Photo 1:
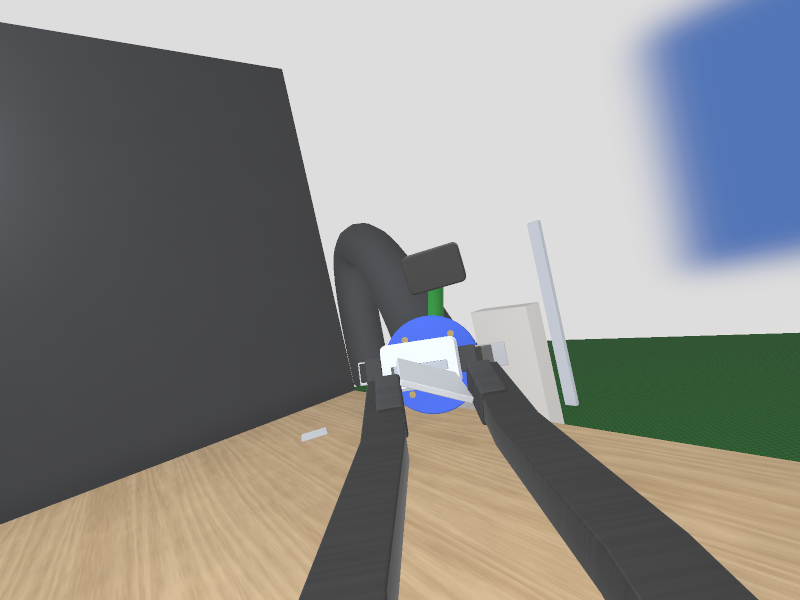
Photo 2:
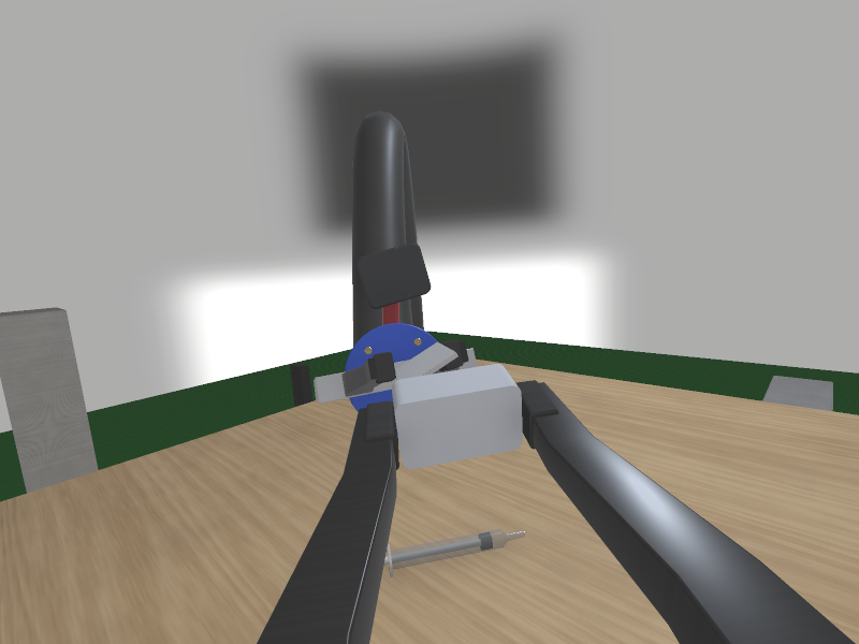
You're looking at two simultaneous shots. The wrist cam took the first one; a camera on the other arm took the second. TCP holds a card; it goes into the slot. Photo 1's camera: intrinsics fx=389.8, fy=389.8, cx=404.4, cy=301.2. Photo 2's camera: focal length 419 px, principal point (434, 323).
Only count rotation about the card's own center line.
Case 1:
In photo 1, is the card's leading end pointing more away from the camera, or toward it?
away

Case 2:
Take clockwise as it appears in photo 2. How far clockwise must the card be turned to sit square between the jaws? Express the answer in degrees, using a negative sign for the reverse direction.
+23

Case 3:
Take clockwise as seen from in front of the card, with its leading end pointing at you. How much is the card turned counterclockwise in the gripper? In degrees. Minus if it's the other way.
+23
